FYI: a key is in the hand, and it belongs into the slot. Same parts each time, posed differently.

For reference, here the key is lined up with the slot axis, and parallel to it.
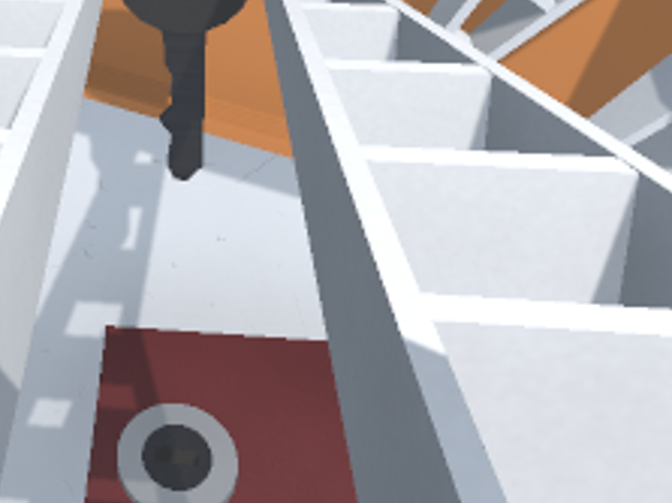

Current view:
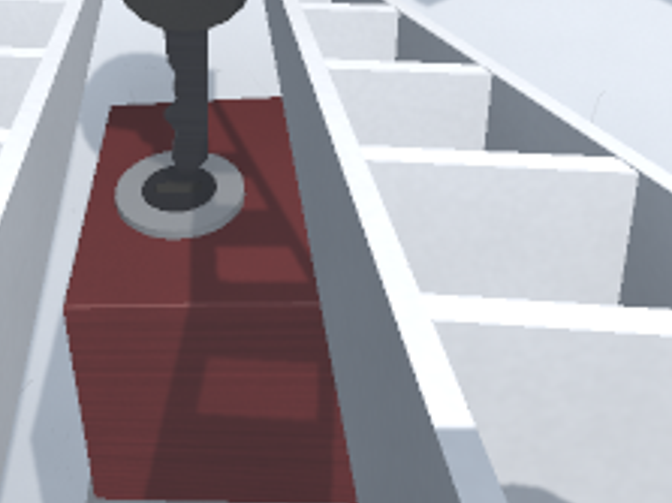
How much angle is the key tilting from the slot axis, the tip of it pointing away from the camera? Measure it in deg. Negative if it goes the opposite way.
3
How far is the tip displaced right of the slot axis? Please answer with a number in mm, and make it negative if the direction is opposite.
2

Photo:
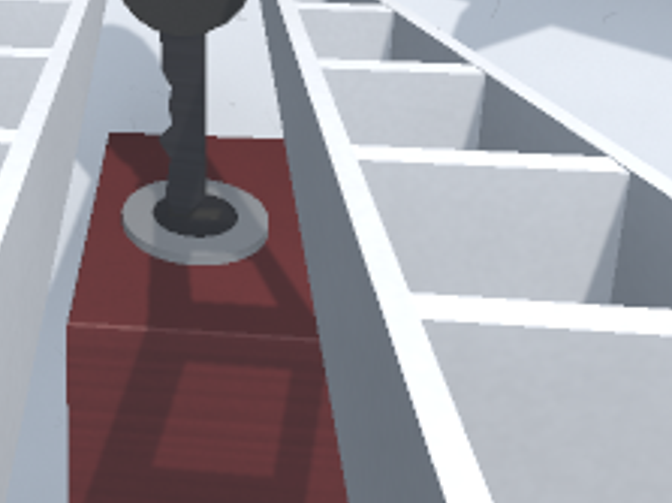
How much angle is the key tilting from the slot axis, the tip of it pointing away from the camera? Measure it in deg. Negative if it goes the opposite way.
-9
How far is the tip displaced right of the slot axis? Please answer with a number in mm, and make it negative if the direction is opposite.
-2

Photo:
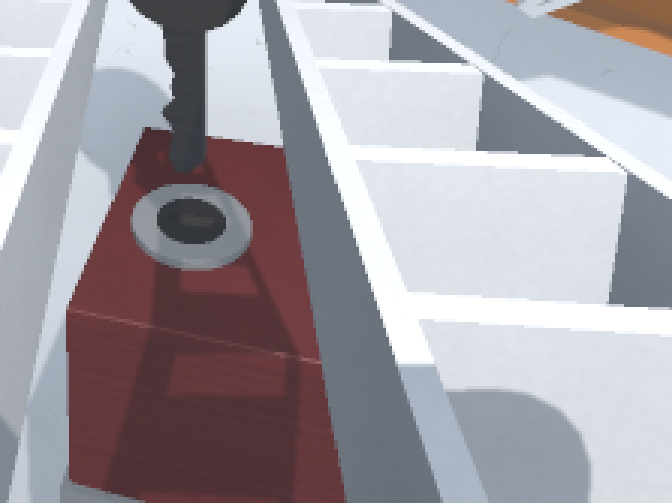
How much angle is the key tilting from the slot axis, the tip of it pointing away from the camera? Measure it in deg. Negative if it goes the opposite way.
3
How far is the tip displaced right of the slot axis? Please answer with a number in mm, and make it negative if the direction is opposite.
-2

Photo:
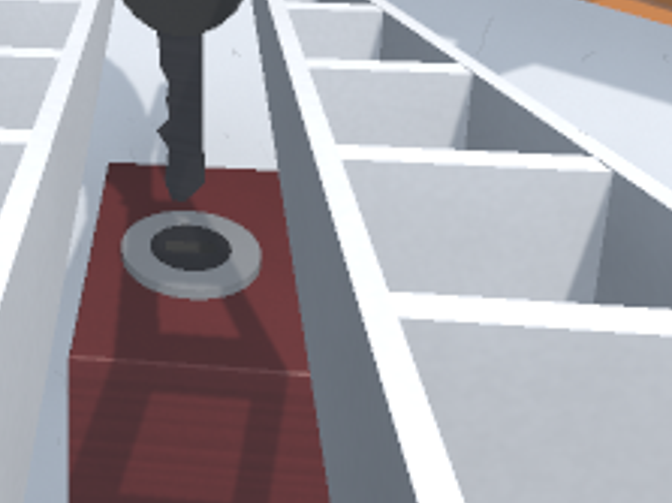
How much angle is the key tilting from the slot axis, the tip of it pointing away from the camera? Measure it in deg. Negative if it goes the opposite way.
-1
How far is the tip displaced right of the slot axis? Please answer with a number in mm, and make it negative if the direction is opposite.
-2

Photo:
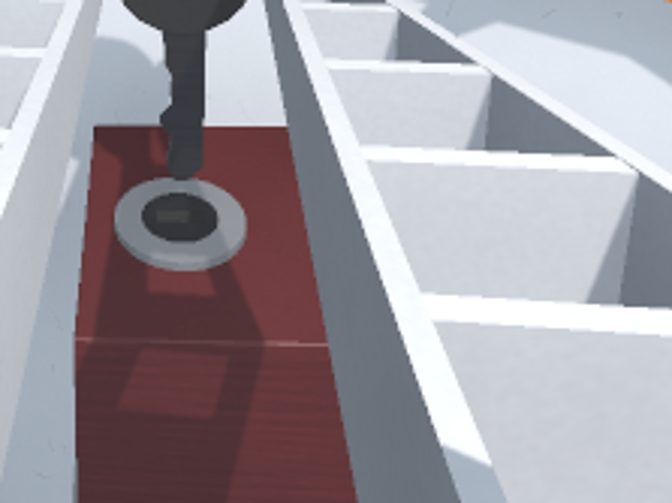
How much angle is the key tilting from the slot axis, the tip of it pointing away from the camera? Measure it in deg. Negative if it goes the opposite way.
0
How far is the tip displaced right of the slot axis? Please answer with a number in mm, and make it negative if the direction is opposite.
0

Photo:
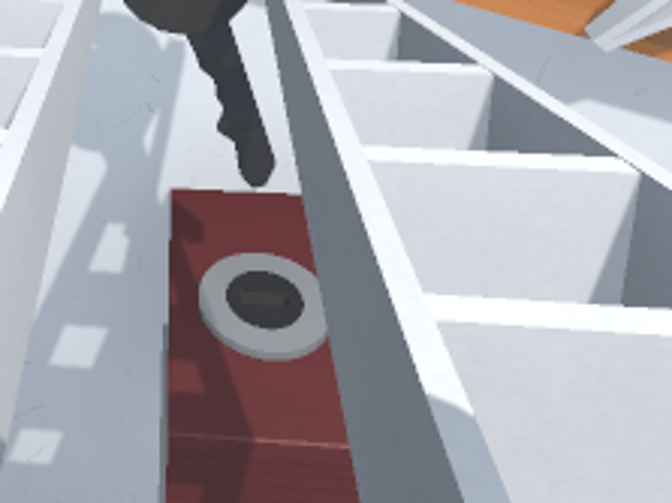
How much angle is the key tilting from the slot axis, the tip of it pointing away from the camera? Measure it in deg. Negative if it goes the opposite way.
-5
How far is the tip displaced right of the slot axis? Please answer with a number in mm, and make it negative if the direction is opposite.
-2

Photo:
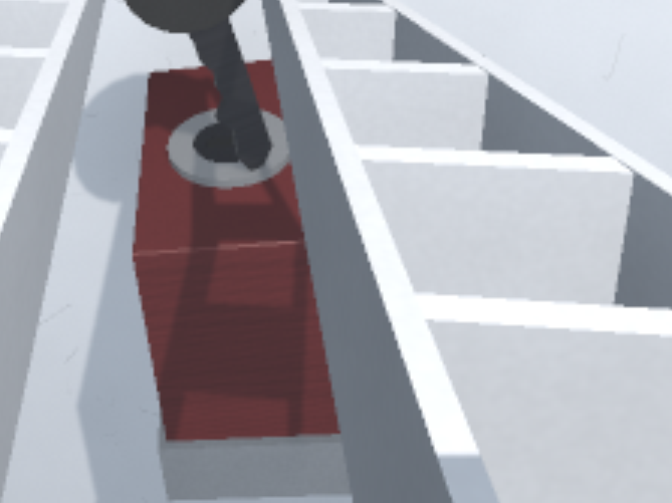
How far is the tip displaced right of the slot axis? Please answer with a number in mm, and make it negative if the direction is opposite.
4
